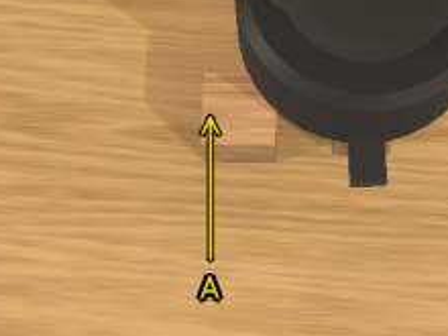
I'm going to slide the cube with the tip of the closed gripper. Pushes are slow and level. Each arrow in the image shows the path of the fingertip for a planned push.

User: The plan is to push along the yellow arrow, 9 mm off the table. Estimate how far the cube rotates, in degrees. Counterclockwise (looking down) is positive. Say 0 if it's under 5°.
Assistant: -55

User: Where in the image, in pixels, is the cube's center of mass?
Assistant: (240, 118)

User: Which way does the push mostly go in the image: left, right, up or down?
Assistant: up
